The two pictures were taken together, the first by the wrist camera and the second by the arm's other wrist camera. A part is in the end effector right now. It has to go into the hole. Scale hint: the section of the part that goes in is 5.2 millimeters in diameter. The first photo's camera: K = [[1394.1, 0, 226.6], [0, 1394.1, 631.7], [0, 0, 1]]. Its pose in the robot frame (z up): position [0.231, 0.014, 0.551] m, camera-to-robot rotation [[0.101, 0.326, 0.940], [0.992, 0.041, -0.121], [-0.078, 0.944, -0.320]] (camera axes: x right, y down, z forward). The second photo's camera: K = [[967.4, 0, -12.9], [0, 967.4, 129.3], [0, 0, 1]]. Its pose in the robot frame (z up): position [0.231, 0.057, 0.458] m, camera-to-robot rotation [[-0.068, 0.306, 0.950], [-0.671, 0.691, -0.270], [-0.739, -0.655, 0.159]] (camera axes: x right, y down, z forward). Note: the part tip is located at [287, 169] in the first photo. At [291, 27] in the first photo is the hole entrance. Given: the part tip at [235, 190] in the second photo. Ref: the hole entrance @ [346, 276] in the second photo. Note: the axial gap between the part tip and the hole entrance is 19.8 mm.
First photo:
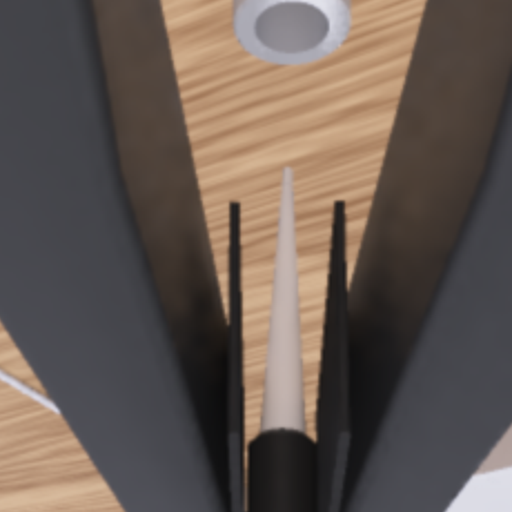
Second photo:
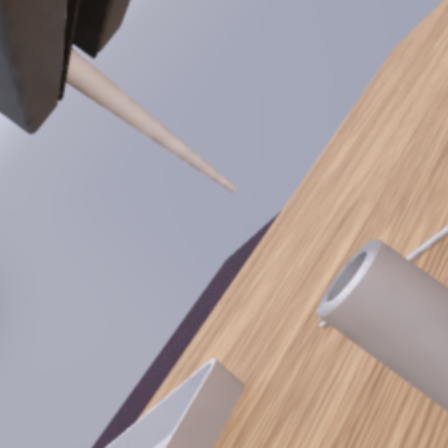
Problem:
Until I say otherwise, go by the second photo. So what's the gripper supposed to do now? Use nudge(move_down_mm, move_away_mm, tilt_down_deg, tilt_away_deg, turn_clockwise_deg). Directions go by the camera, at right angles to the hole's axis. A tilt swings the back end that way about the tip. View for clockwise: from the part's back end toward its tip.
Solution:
nudge(0.7, -0.1, 1, -1, 0)
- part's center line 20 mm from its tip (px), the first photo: [284, 324]
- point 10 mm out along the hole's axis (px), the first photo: [292, 98]
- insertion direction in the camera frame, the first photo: [0.00, -0.96, 0.28]
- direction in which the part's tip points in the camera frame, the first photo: [0.03, -0.96, 0.27]
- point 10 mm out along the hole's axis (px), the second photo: [288, 234]
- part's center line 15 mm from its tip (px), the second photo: [153, 129]
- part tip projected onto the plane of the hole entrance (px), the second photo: [349, 272]
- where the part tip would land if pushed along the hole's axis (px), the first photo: [286, 27]
